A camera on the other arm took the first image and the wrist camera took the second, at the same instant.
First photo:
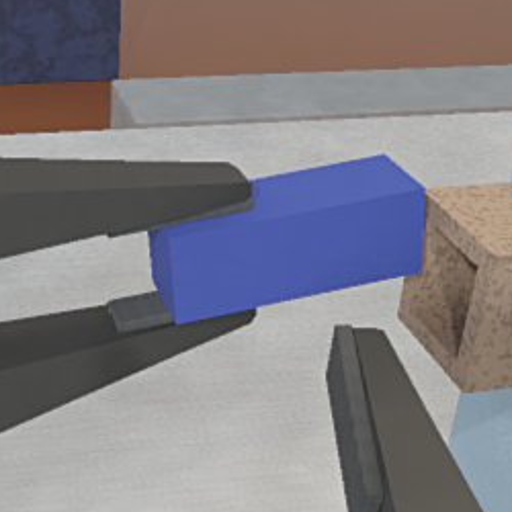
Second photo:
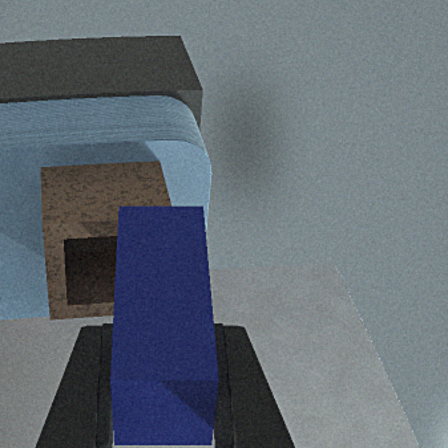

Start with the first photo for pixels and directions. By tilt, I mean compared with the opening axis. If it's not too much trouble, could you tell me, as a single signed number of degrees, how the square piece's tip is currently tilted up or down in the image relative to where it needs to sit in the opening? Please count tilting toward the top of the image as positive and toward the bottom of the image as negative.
+6.3°
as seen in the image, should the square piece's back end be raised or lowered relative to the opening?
it should be raised.
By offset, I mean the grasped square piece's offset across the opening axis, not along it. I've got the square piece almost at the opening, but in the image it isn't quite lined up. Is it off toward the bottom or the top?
top
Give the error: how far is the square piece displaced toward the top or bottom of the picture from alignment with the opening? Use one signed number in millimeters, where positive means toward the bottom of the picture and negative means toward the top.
-13 mm
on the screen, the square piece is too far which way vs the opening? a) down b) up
b
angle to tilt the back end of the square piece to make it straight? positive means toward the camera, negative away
+3.7°
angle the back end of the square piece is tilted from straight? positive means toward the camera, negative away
-3.7°
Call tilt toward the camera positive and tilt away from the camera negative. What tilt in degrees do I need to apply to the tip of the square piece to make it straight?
-3.7°
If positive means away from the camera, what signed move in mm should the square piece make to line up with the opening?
-4 mm
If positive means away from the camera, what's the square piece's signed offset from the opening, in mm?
+4 mm
